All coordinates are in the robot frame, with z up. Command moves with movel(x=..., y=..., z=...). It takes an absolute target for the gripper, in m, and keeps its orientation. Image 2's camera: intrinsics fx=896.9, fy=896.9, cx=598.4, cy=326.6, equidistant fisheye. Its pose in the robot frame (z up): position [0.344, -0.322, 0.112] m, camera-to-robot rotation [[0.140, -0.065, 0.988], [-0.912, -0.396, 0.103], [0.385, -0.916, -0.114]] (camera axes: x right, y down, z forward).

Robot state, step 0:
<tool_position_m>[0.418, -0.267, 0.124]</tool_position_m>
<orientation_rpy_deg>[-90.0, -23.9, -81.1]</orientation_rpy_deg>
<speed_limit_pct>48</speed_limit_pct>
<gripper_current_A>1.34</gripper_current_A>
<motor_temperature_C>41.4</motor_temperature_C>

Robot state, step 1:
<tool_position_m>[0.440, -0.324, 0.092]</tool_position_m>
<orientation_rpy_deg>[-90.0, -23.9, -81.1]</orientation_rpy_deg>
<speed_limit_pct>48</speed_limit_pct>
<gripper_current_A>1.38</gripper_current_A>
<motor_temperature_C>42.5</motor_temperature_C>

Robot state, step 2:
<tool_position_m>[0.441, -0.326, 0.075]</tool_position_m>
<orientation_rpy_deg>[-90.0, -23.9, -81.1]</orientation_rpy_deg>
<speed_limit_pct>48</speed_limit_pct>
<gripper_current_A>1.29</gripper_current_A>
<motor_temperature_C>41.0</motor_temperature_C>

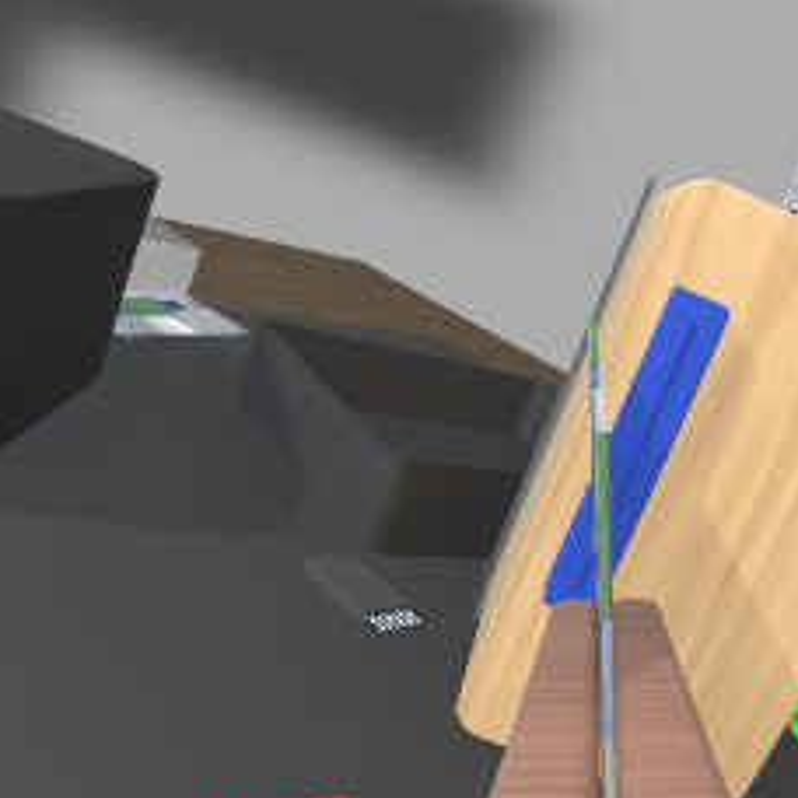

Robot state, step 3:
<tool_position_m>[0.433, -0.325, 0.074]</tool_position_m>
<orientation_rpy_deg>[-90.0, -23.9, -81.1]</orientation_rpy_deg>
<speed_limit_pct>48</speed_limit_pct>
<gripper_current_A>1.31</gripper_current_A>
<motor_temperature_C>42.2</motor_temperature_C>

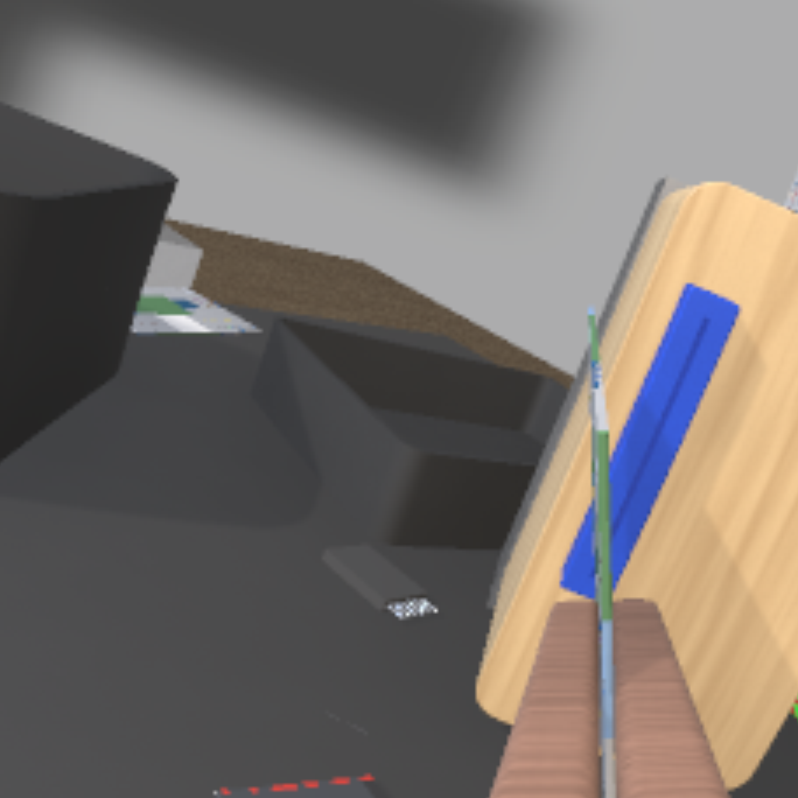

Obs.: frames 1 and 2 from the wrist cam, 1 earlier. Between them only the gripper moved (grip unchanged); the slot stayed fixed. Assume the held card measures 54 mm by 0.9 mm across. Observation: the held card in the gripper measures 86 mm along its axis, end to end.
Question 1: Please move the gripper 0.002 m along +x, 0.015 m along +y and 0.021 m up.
movel(x=0.435, y=-0.310, z=0.095)
